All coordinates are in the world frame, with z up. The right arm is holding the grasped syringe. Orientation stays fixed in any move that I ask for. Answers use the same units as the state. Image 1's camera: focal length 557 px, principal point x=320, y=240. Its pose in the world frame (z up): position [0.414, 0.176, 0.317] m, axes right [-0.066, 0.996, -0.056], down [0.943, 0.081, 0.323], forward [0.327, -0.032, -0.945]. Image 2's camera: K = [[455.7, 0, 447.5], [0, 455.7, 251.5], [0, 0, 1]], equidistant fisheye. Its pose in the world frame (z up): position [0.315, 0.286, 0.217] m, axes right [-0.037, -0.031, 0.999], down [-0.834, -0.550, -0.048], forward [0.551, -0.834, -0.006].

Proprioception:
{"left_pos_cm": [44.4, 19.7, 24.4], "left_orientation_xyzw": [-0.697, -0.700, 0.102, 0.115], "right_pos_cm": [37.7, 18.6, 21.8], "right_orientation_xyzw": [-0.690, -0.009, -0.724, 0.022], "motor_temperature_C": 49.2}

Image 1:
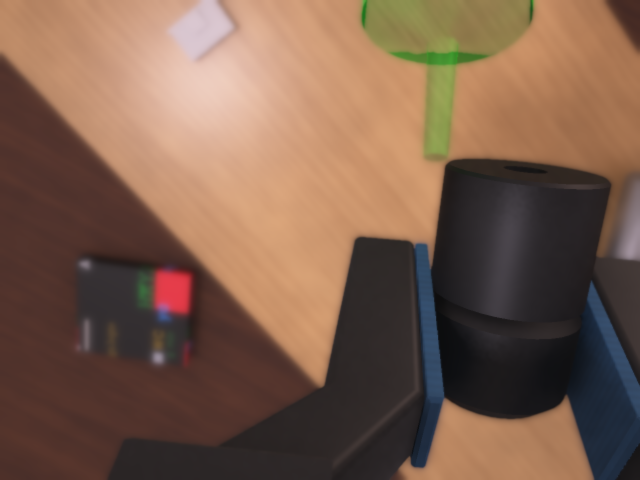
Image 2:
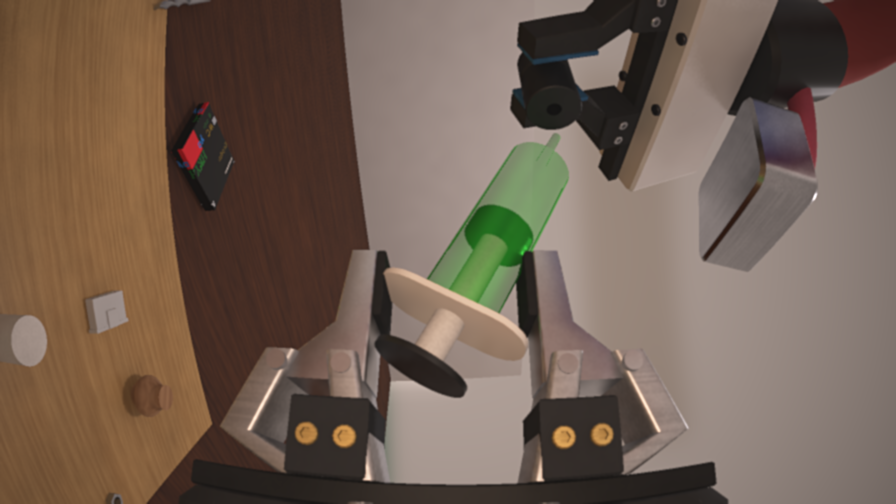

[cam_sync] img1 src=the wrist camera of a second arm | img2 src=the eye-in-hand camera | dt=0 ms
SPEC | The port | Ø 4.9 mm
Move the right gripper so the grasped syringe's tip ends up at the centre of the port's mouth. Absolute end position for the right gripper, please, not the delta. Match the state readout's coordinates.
[37.8, 19.7, 21.6]
